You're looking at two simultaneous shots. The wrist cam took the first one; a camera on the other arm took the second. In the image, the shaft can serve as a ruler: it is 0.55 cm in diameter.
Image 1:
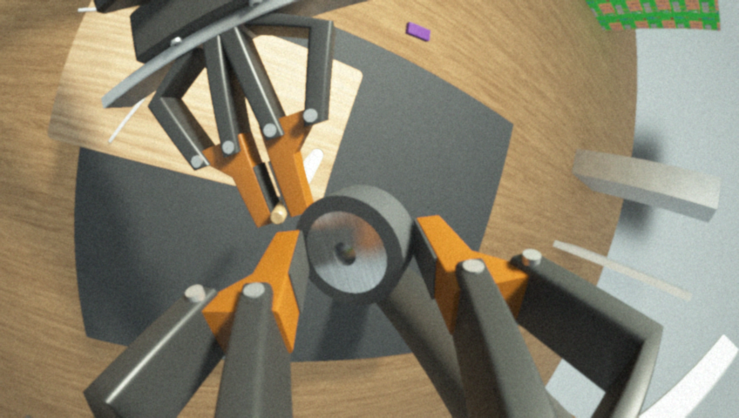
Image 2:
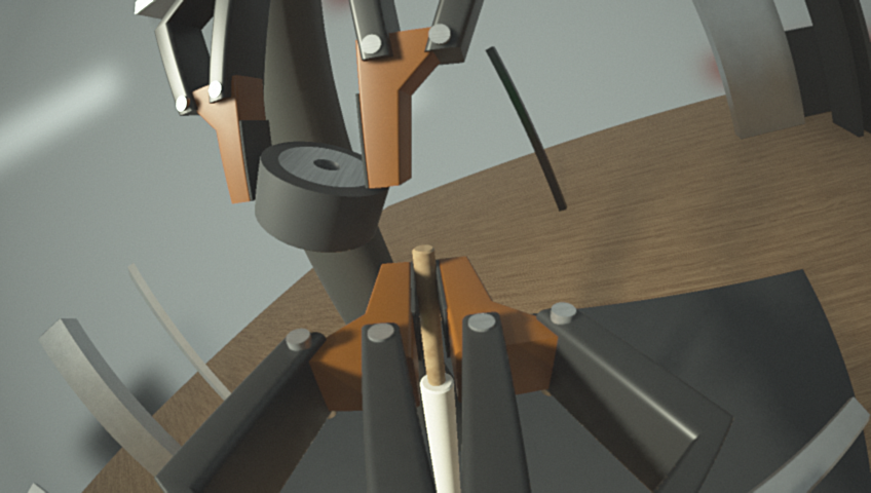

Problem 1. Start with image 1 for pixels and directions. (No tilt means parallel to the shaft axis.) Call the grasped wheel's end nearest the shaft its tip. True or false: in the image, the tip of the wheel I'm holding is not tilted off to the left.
True
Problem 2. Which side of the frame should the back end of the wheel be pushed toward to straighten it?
Right
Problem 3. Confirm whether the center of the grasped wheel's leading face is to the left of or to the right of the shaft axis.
Right
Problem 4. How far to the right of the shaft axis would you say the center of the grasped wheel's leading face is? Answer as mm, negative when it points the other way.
31.7
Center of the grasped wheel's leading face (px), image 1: (365, 235)
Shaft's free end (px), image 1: (276, 218)
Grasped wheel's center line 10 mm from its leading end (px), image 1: (352, 246)
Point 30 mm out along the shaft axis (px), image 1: (252, 259)
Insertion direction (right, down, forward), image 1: [-0.07, -0.35, 0.94]
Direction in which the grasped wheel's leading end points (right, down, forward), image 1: [0.37, -0.26, 0.89]
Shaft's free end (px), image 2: (423, 248)
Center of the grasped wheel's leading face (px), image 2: (316, 216)
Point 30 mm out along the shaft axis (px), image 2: (411, 123)
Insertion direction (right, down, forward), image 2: [0.08, 0.93, 0.36]
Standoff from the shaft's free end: 7.5 mm
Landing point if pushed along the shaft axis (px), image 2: (320, 241)
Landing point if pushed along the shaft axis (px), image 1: (364, 226)
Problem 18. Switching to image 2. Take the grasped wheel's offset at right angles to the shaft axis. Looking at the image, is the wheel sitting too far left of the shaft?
Yes
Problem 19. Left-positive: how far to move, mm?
-26.6 mm
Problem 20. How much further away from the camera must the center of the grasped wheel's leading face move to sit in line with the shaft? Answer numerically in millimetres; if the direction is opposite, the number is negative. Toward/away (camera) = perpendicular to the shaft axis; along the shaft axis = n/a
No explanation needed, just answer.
-17.9
